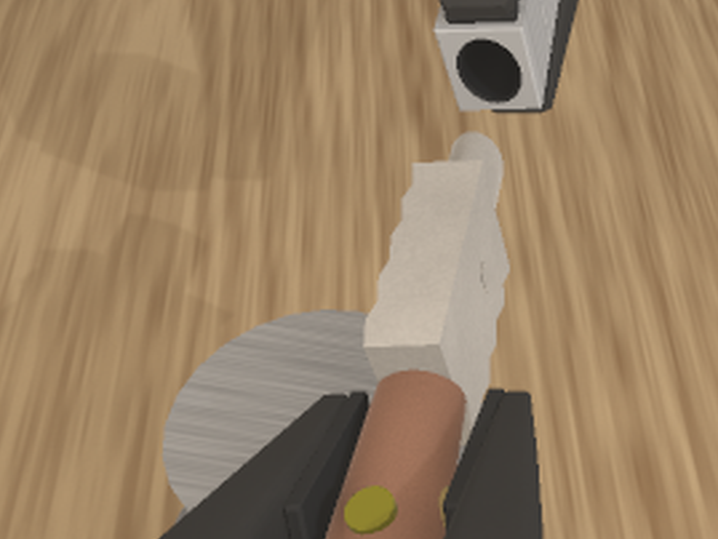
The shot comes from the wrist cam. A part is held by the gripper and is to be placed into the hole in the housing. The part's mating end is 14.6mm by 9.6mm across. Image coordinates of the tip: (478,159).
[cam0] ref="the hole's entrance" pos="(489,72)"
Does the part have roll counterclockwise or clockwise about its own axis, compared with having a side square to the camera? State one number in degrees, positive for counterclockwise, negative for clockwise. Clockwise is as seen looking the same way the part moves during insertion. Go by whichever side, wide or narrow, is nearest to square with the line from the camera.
20
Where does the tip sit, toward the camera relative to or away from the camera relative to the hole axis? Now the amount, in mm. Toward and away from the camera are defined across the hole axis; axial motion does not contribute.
away, 13.9 mm
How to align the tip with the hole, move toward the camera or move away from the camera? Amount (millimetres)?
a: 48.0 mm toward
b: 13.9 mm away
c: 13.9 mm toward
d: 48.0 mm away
c
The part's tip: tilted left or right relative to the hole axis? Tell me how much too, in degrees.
right, 1°
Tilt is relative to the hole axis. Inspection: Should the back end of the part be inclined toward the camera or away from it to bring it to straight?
The back end should be inclined 6° away from the camera.
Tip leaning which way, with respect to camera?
Away from the camera.
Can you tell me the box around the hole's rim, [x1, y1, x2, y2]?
[459, 41, 518, 100]
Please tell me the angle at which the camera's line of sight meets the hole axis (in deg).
45°
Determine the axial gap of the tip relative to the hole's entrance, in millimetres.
9.7 mm
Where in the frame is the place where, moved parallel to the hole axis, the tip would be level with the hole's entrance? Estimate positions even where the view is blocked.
(485,122)
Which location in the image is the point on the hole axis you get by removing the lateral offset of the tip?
(481,109)
